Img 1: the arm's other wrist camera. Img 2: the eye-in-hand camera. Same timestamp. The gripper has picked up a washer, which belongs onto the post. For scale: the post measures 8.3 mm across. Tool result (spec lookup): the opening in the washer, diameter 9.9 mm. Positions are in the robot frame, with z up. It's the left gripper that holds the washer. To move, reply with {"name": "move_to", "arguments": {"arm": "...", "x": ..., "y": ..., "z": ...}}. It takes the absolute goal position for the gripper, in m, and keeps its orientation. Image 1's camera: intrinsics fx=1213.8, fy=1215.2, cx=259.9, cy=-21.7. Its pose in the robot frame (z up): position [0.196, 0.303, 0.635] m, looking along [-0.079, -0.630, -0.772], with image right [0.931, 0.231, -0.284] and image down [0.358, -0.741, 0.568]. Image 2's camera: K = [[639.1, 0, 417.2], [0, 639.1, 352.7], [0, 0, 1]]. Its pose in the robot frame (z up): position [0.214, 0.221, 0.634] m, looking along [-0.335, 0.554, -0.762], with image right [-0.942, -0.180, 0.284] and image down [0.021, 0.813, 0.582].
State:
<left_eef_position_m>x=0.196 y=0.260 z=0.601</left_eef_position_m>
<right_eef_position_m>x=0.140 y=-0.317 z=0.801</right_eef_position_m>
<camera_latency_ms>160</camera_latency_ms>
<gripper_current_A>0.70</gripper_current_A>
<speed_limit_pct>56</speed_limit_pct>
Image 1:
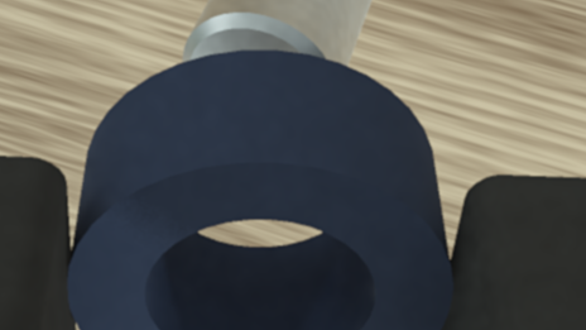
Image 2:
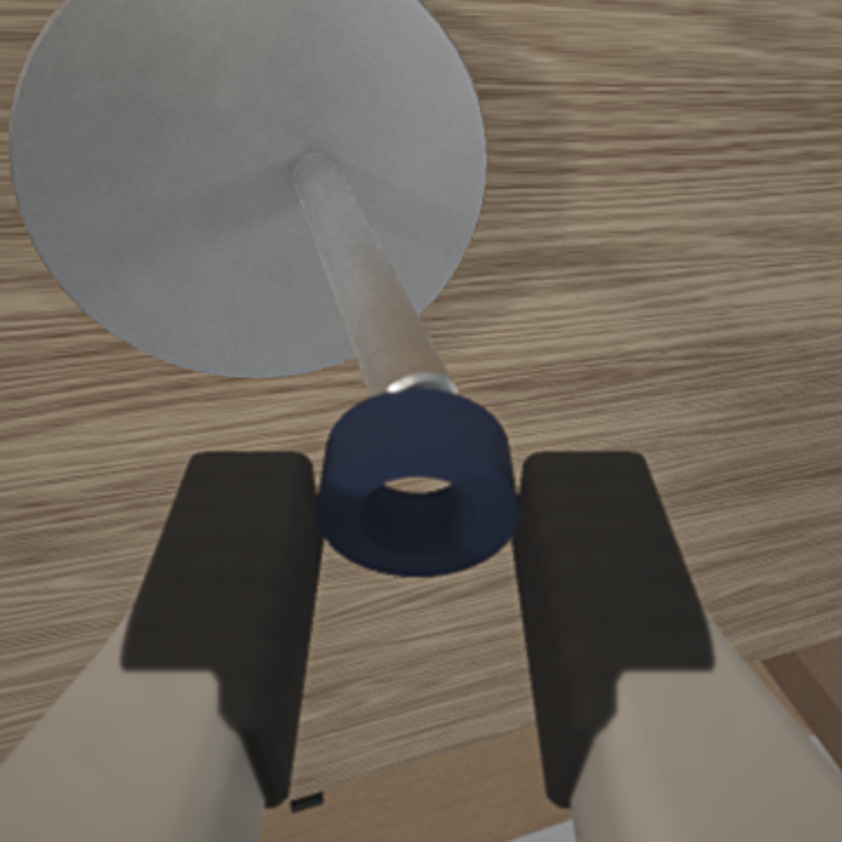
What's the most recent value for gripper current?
0.70 A
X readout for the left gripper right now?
0.196
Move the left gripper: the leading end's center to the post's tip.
{"name": "move_to", "arguments": {"arm": "left", "x": 0.194, "y": 0.260, "z": 0.595}}
